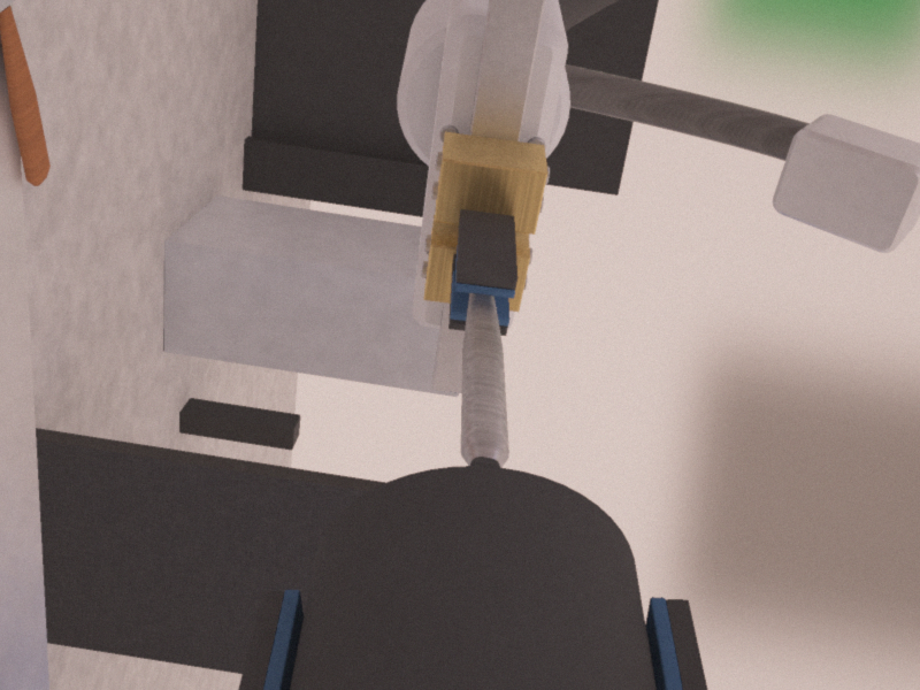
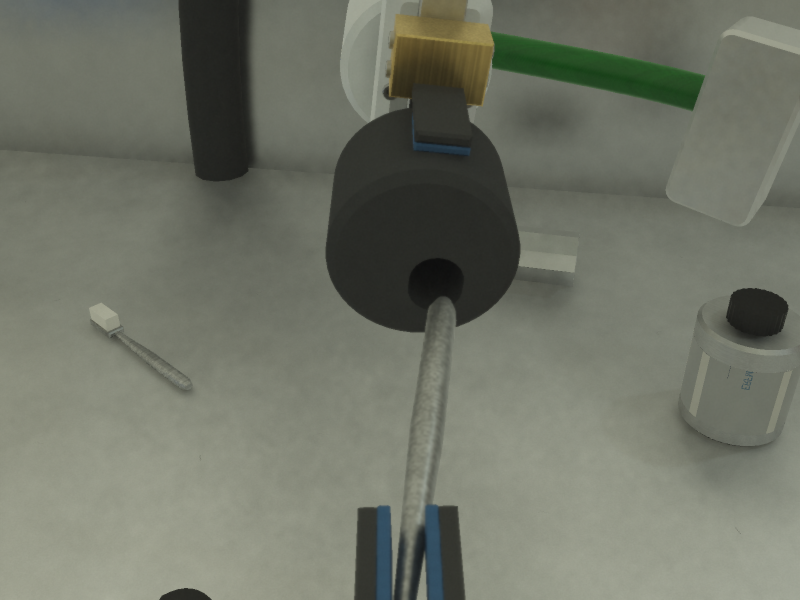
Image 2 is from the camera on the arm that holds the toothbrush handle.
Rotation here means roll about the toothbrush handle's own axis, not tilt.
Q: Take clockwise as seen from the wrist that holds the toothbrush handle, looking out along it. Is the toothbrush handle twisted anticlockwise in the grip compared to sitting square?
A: yes
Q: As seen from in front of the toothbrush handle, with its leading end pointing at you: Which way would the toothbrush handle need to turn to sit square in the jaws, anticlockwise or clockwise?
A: anticlockwise
